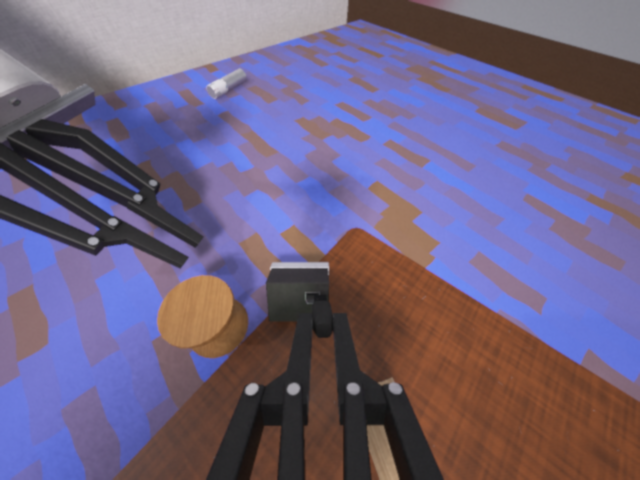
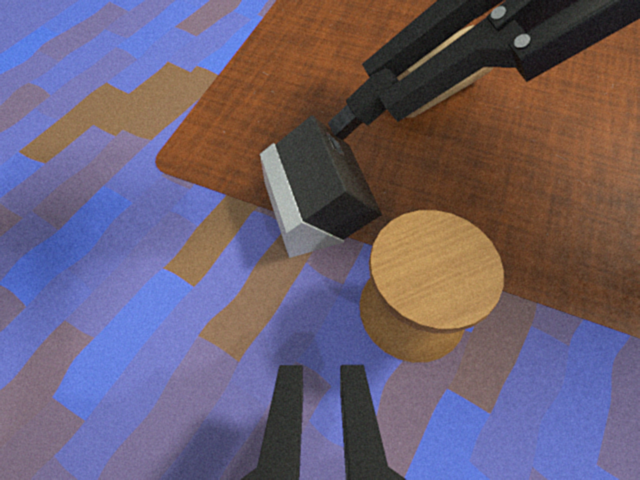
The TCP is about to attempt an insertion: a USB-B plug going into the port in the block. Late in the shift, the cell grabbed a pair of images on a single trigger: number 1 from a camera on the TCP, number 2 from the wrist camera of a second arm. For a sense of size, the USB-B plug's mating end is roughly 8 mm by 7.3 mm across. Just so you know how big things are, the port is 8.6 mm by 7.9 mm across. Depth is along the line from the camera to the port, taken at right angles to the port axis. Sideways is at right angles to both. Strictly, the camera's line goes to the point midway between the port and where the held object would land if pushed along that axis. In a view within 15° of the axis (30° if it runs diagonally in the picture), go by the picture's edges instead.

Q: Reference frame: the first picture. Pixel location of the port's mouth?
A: (312, 297)
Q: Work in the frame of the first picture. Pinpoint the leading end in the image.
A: (320, 299)
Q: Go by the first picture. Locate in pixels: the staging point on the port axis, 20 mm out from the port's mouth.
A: (311, 317)
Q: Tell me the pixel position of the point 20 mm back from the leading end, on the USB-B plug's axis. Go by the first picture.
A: (322, 317)
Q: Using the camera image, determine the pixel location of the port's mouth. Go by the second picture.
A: (335, 144)
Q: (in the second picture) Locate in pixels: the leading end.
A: (335, 132)
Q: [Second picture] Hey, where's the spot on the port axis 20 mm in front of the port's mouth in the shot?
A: (374, 115)
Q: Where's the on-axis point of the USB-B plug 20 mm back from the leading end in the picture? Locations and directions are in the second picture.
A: (371, 99)
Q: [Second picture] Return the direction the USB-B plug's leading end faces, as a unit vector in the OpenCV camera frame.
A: [-0.70, 0.57, 0.42]
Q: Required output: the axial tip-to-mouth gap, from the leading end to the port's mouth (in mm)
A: 2
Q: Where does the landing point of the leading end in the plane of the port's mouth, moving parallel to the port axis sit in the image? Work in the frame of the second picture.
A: (331, 136)
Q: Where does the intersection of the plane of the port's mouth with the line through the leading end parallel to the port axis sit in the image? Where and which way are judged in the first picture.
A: (320, 297)
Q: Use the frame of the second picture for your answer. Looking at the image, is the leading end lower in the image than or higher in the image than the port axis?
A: higher
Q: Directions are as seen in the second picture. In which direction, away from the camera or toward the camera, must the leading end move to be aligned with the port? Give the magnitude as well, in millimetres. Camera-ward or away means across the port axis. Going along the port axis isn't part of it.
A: 3 mm toward
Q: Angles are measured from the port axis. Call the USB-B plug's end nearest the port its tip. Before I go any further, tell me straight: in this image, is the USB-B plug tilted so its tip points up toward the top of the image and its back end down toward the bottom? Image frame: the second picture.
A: No
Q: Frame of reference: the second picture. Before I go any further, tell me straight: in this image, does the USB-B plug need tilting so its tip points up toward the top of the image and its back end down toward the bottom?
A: Yes
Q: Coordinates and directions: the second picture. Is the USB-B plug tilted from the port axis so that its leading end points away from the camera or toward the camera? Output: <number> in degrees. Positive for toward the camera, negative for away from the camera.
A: -1
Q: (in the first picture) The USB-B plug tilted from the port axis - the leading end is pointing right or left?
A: left
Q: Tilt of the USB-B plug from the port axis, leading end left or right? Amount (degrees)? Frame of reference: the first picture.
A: 3 degrees left
